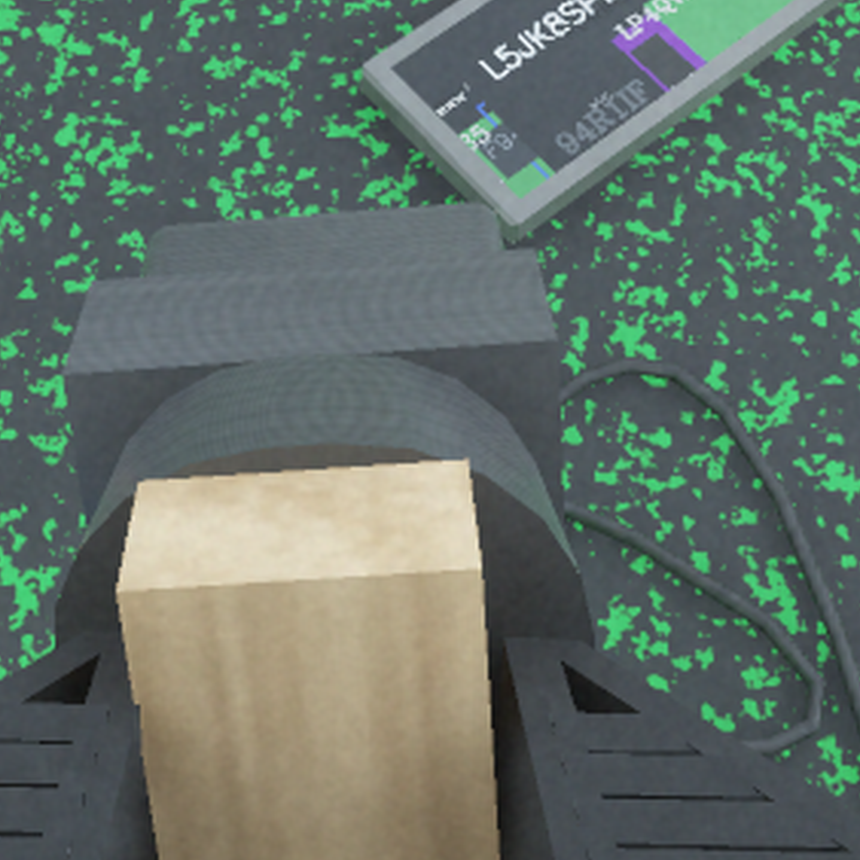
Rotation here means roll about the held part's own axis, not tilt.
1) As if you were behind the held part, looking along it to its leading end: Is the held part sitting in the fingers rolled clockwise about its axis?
No
